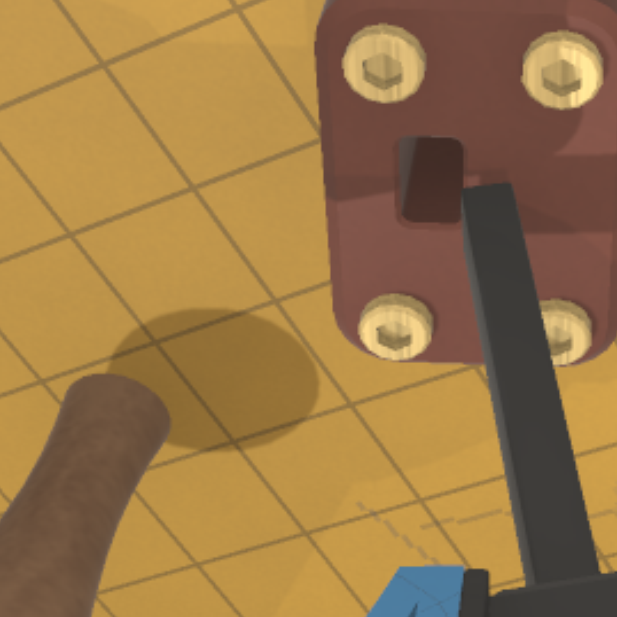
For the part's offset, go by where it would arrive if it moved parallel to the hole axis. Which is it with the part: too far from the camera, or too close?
Too far from the camera, 0.8 mm.
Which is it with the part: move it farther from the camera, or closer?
Move it closer to the camera, 0.8 mm.
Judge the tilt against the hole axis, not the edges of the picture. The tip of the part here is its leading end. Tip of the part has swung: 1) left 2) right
1
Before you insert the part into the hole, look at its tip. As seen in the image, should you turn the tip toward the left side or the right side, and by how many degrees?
The right side, 13 degrees
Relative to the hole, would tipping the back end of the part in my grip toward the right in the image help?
No
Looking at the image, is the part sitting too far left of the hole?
No
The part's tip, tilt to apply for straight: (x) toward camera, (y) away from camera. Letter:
y
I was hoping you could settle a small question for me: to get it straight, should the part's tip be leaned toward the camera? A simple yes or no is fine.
No
